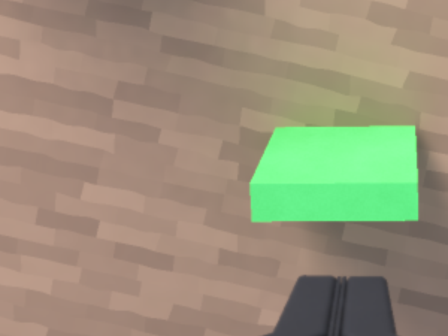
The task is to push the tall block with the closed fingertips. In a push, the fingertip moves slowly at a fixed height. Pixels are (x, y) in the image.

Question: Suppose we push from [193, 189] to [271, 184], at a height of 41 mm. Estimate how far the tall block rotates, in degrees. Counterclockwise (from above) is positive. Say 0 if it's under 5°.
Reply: 0
